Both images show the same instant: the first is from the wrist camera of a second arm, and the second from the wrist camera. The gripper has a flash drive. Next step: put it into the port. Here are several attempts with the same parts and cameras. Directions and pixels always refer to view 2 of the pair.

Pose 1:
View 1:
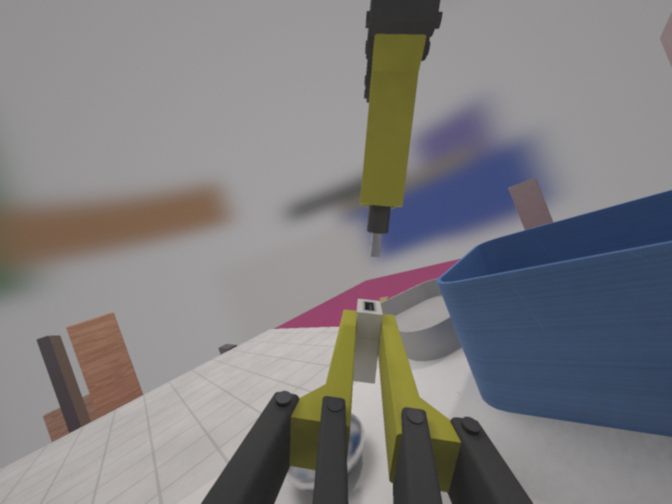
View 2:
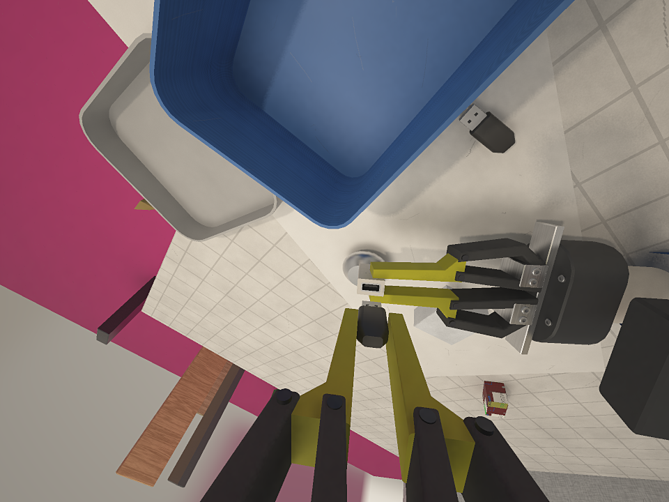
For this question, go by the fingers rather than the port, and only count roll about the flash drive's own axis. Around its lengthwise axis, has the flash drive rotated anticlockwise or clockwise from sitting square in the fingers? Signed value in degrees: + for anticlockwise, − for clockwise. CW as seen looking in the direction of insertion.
0.0
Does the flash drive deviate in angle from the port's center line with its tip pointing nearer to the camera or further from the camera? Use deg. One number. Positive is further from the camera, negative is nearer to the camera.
0.0
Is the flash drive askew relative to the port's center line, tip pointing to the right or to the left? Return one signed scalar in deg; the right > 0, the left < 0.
0.0
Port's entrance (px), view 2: (370,287)
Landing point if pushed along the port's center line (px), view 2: (370,287)
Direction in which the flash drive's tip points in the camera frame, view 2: [0.12, -0.25, 0.96]

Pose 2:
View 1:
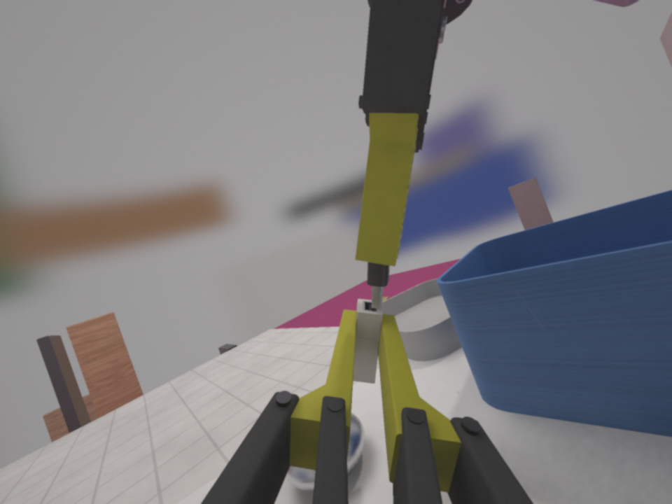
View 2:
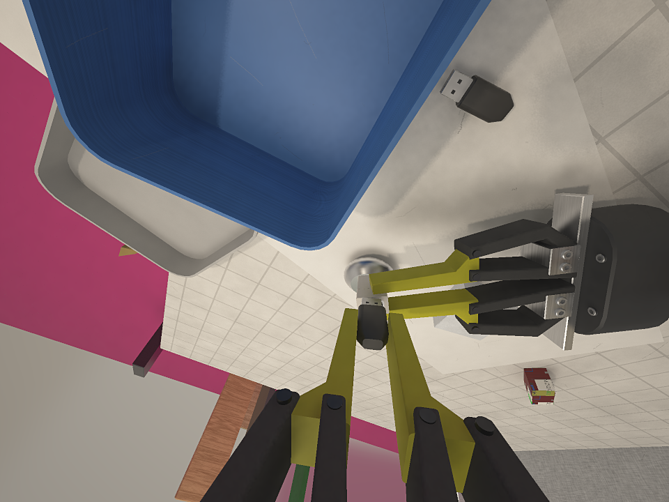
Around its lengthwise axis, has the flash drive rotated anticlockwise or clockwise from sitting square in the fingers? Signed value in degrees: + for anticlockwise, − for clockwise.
0.0
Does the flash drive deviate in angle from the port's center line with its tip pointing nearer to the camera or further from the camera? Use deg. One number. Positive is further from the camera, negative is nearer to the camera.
-3.4
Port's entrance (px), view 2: (372,306)
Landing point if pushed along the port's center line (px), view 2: (371,300)
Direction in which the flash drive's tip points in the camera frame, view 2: [0.12, -0.35, 0.93]

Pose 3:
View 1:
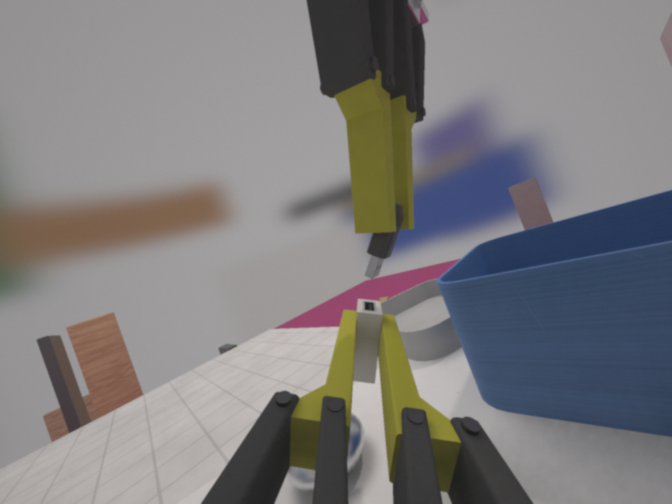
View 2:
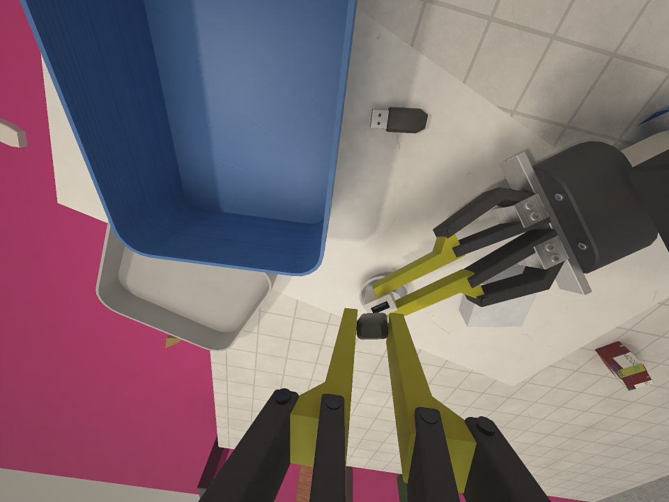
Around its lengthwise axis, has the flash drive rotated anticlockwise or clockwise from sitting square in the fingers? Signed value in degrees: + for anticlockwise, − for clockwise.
9.4
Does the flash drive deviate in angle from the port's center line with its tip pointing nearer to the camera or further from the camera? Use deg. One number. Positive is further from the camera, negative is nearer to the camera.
12.1
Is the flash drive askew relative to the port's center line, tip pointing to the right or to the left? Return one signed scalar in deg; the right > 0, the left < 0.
2.3
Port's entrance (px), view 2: (380,307)
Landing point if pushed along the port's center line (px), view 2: (375,310)
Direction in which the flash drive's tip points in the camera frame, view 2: [0.21, 0.10, 0.97]

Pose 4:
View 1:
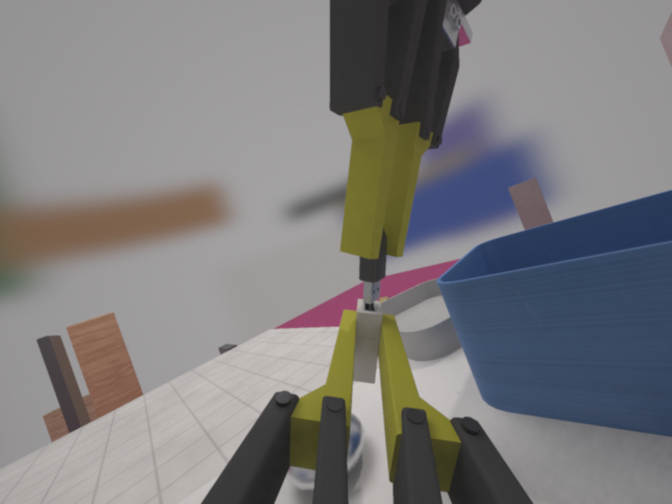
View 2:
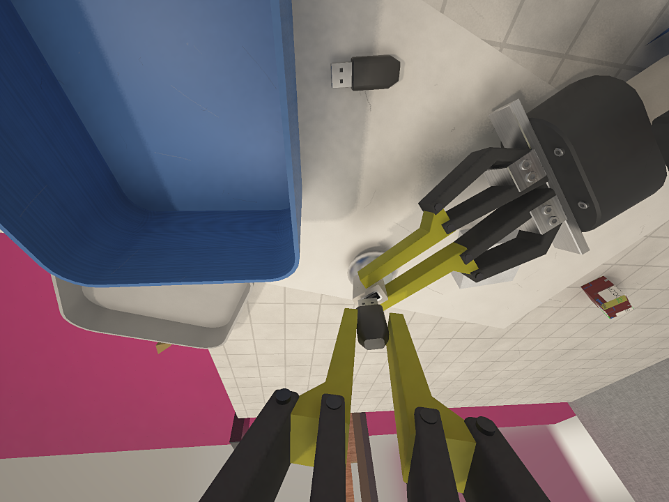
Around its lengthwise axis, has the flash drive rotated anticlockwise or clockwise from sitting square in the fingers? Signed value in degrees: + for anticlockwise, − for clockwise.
11.4
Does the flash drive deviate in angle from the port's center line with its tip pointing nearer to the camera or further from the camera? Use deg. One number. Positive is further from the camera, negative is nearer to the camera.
-2.8
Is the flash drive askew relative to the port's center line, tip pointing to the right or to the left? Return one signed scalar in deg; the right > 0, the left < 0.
-2.3
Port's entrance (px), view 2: (370,299)
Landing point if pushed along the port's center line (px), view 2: (367,299)
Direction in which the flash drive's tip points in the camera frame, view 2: [0.04, -0.33, 0.94]
